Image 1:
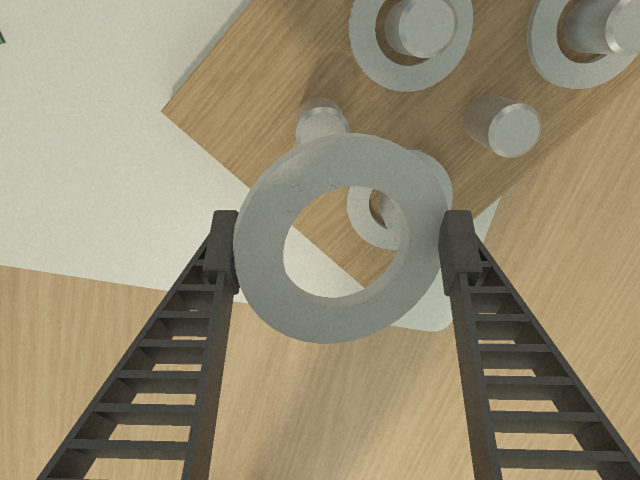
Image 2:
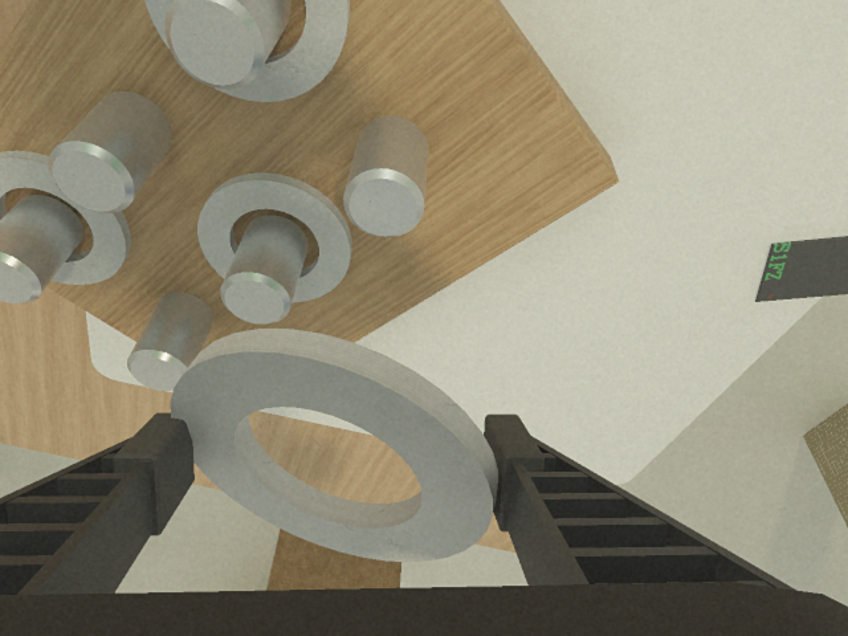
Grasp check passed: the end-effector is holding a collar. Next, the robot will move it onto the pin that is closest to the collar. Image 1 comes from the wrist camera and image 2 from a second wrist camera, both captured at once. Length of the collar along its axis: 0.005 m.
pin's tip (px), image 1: (323, 135)
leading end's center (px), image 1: (342, 241)
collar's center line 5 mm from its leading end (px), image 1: (348, 249)
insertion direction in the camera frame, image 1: [-0.05, -0.41, 0.91]
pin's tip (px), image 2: (383, 208)
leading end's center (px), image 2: (337, 448)
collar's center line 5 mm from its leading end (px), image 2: (327, 471)
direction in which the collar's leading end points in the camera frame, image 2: [0.27, -0.66, 0.71]
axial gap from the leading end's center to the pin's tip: 90.6 mm
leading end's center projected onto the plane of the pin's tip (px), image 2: (383, 179)
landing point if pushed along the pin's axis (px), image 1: (323, 157)
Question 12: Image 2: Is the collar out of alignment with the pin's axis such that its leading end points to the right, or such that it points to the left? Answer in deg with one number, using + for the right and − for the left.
13
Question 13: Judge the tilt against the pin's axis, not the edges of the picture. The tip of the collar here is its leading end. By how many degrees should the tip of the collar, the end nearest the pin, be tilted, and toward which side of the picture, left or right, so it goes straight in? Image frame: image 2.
13° to the left
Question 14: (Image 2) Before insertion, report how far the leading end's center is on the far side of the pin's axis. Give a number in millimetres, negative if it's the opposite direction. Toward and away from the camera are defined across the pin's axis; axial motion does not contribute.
-9.7
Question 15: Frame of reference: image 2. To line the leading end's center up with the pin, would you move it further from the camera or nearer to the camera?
further
